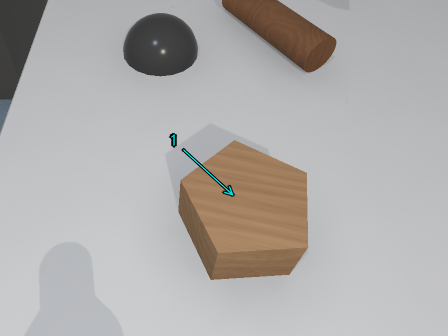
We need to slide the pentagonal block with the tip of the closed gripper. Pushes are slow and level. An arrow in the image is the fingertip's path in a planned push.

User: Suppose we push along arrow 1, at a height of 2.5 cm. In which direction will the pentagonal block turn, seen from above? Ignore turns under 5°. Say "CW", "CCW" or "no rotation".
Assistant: no rotation
